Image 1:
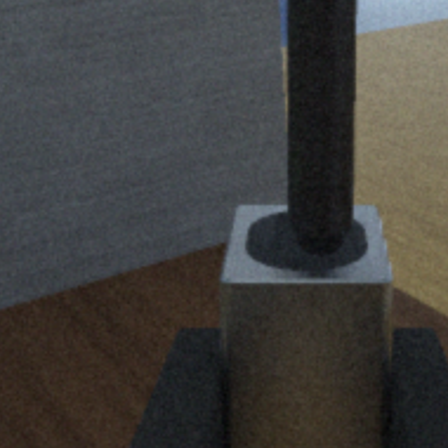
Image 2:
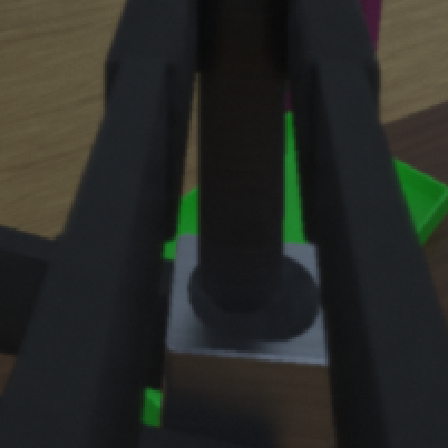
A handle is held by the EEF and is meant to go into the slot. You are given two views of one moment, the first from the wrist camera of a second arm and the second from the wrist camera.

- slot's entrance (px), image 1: (306, 237)
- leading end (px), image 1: (320, 240)
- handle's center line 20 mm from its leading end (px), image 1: (320, 98)
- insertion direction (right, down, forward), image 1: [0.00, 0.99, 0.16]
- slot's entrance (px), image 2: (254, 292)
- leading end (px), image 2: (240, 298)
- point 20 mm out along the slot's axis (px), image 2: (265, 181)
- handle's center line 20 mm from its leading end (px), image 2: (241, 185)
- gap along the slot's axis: 0.5 mm
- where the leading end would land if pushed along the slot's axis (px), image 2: (240, 301)
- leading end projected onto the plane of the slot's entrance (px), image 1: (320, 244)
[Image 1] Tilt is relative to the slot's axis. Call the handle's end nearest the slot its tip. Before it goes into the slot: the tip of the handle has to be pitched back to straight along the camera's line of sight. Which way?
Toward the lens
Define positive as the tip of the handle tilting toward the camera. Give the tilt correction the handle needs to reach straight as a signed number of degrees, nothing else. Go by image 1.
5
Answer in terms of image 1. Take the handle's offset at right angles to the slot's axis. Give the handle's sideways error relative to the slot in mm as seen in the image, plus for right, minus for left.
+1.9 mm
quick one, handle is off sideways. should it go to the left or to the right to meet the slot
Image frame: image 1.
to the left
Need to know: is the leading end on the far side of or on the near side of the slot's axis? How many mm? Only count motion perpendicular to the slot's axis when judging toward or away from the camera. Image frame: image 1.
2.2 mm to the near side
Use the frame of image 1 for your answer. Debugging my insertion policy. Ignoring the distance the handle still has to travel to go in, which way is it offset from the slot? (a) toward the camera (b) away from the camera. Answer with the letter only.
a
